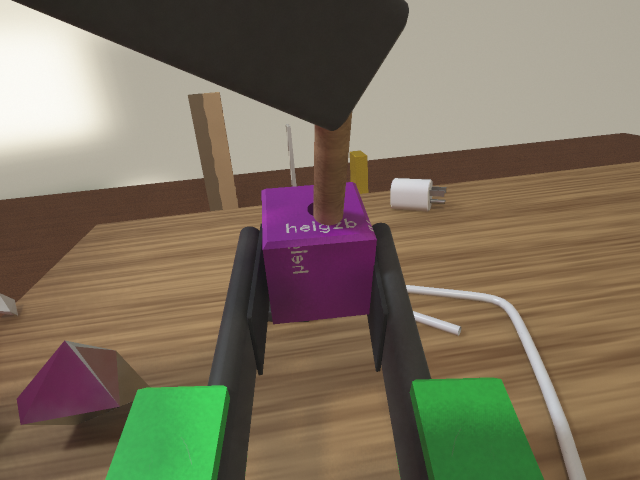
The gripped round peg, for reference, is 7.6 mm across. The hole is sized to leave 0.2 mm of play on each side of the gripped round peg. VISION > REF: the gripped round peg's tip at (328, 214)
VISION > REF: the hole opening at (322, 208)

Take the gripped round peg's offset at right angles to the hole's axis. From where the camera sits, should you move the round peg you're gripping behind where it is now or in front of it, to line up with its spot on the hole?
Behind
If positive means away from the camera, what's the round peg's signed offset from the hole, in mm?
-3.8 mm
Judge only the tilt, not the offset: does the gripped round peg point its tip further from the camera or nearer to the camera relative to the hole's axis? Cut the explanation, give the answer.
further
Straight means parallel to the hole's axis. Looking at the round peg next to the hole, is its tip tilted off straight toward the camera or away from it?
Its tip is tilted off away from the camera.
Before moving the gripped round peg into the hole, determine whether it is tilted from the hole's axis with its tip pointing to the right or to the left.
left
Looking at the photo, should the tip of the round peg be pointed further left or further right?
It should be pointed further right.
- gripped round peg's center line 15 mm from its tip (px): (330, 167)
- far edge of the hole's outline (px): (322, 200)
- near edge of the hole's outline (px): (322, 217)
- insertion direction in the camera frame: [0.02, 0.78, 0.63]
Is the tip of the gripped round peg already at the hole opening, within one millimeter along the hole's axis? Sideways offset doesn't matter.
yes
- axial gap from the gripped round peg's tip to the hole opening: 0.7 mm
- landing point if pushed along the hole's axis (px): (328, 217)
